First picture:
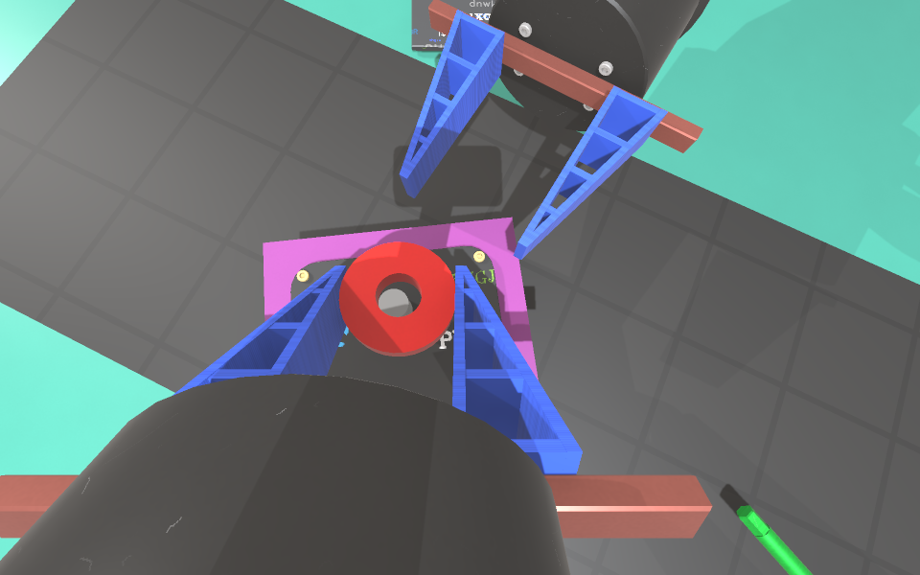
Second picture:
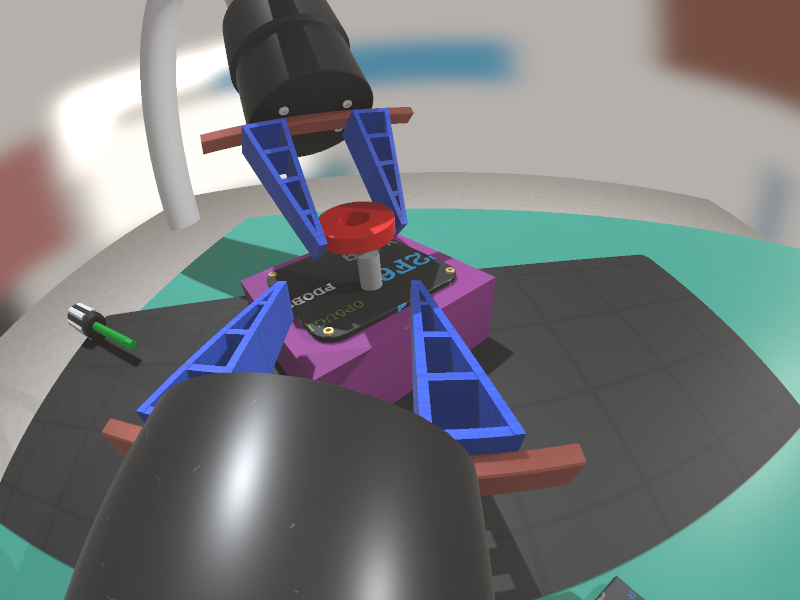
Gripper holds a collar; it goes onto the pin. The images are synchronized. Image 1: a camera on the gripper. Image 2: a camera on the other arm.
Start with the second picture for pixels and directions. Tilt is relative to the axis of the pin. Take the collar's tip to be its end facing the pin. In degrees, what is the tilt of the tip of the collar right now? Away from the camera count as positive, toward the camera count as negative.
+8°
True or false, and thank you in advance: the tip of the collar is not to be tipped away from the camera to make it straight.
True
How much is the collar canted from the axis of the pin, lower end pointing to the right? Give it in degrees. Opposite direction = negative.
0
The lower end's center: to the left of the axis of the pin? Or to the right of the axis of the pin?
Left
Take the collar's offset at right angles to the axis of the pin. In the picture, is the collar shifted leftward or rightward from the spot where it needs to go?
It's shifted leftward.
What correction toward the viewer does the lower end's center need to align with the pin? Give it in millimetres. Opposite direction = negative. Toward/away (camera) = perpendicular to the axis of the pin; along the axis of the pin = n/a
0
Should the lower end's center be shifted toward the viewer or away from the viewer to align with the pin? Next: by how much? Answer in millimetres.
0 mm
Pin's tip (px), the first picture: [393, 303]
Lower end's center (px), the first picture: [400, 301]
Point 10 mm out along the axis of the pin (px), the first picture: [389, 298]
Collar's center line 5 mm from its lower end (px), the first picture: [399, 297]
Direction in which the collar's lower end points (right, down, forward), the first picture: [-0.09, 0.32, 0.94]
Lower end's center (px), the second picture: [356, 233]
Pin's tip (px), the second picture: [367, 253]
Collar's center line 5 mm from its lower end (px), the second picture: [355, 223]
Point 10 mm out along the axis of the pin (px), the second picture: [365, 234]
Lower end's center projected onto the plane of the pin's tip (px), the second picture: [359, 255]
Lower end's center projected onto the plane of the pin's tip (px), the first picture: [404, 307]
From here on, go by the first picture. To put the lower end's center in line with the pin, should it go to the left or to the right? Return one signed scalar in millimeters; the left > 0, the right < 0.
4
